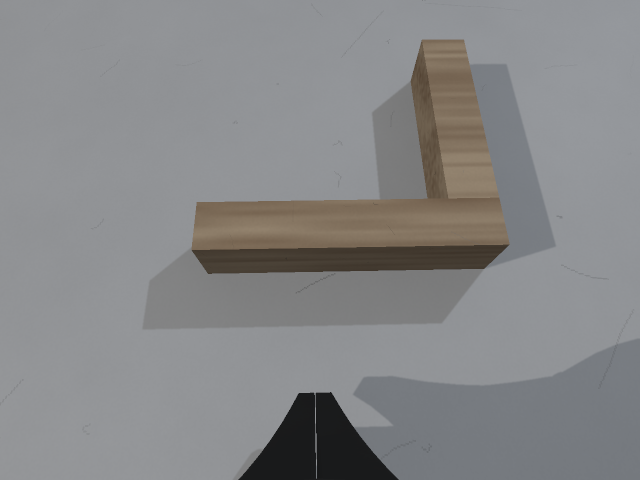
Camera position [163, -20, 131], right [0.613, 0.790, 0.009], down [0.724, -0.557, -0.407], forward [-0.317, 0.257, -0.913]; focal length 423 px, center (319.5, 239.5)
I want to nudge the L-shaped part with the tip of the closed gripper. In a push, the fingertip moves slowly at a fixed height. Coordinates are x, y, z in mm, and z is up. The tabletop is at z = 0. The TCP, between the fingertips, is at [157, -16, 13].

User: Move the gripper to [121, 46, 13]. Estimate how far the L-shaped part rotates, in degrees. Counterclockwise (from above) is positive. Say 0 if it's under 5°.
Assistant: 0
